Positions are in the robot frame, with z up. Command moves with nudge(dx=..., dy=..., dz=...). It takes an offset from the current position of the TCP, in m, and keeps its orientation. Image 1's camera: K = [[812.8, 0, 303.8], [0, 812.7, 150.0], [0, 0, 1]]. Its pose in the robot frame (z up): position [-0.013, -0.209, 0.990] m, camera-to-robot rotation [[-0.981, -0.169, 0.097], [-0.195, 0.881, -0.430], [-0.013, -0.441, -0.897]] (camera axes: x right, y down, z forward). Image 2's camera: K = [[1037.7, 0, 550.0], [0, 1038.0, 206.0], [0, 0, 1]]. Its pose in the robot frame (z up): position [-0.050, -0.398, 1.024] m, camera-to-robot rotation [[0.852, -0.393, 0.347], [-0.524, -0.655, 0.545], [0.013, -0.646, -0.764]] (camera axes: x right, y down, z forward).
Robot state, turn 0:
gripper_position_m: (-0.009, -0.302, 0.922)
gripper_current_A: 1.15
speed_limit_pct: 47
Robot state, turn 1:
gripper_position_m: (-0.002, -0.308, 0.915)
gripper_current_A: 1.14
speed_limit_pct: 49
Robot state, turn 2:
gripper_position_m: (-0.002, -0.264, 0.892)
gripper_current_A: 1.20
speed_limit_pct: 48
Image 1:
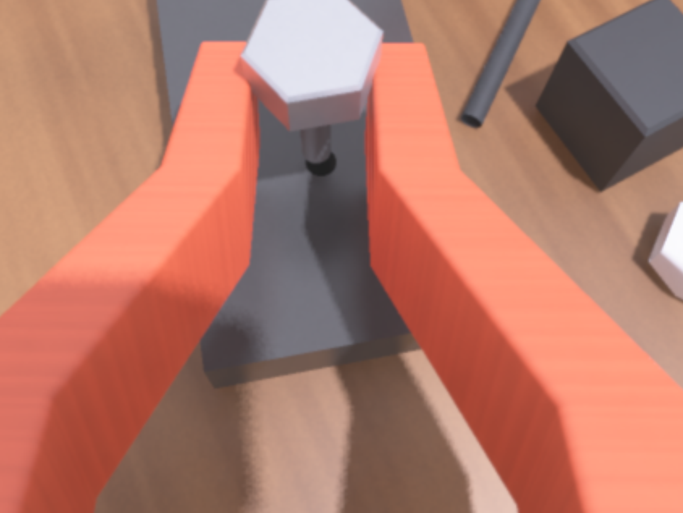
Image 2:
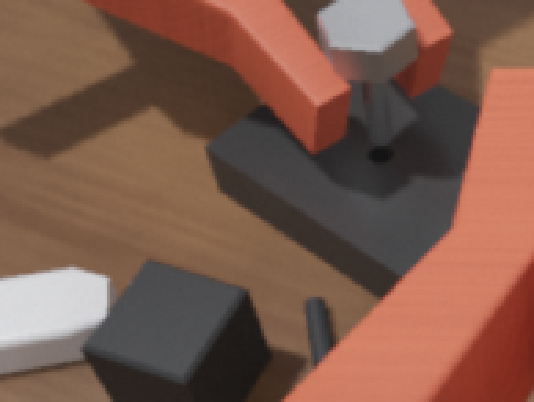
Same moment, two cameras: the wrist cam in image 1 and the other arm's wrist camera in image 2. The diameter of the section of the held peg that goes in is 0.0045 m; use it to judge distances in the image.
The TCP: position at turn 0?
(-0.009, -0.302, 0.922)
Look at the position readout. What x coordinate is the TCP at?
-0.002 m
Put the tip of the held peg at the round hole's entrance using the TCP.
nudge(dx=-0.001, dy=0.000, dz=-0.004)
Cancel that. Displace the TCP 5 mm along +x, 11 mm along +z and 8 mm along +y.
nudge(dx=0.005, dy=0.008, dz=0.011)
